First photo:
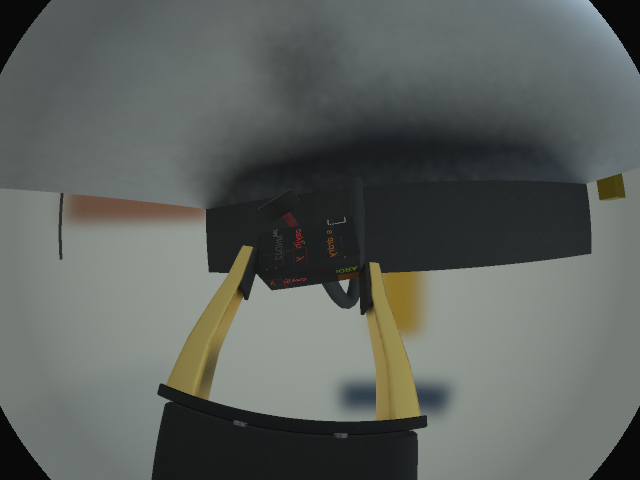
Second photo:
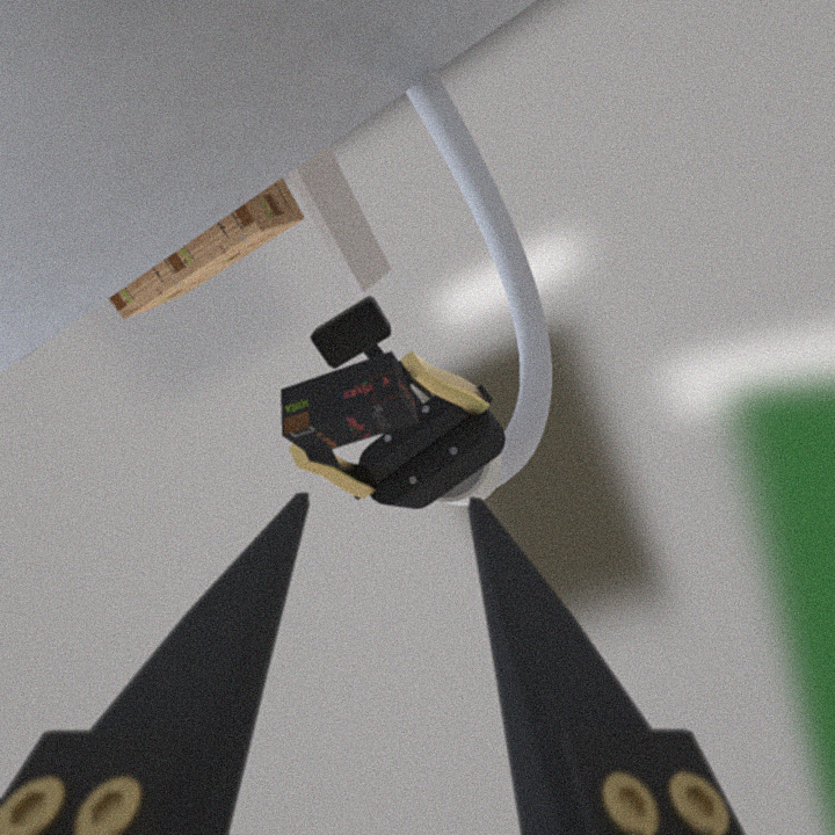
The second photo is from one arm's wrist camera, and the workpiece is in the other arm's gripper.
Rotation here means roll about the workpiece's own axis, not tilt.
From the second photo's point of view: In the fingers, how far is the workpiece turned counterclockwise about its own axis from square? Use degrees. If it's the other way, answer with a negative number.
-17

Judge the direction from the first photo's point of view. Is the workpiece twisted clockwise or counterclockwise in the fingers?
counterclockwise

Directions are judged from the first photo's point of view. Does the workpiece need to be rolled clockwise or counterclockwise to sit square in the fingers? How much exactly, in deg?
clockwise, 17°

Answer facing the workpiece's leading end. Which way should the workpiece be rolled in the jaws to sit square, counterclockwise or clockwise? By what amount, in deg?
counterclockwise, 17°
